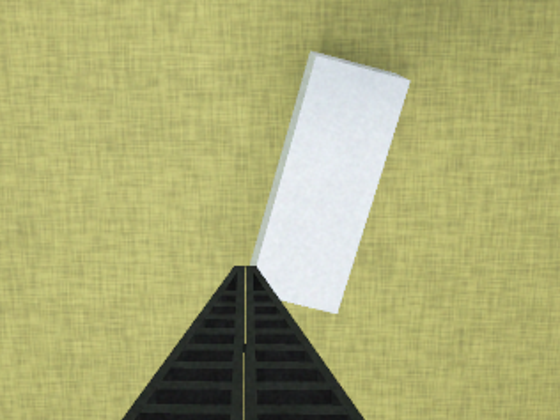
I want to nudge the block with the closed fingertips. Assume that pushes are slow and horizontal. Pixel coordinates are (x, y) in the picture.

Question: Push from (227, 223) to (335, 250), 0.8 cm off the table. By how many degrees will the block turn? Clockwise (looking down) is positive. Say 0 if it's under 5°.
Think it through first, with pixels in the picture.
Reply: In the picture, it goes mostly right.
The center of mass is at (323, 181). Projected to the push's height, it's at (321, 177).
The push's line passes below the center of mass.
Pushing right, below the center of mass, turns it counterclockwise.
Answer: -36
